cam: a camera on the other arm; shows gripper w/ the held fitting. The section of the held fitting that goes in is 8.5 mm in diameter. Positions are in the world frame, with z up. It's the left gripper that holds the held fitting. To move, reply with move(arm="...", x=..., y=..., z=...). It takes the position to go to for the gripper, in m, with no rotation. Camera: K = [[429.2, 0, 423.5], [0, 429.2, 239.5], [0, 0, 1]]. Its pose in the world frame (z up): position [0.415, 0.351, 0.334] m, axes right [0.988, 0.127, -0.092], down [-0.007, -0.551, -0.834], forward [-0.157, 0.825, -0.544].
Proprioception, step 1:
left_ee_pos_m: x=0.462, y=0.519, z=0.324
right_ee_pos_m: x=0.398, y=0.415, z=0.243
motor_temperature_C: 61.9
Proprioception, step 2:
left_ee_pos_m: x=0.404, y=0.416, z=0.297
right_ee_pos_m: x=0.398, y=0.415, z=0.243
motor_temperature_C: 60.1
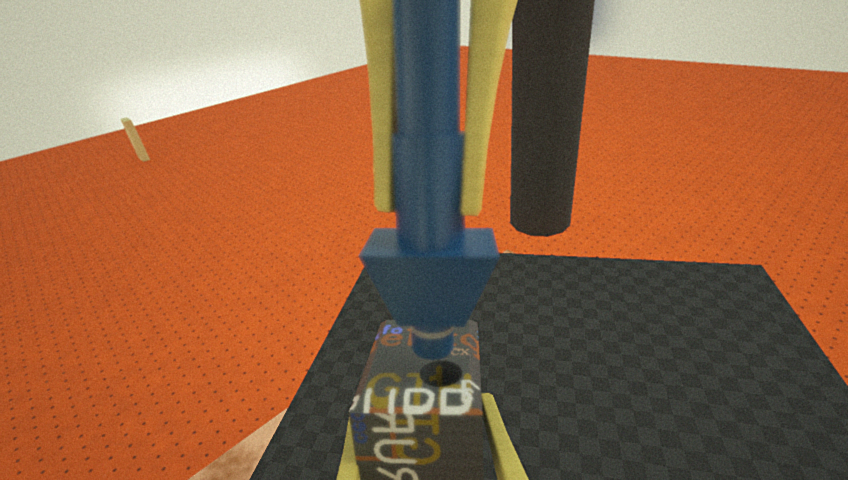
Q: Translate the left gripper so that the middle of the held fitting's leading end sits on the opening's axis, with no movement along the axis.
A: move(arm="left", x=0.405, y=0.416, z=0.297)
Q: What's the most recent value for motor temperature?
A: 60.1 C
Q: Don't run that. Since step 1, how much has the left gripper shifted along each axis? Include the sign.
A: x=-0.058, y=-0.103, z=-0.027
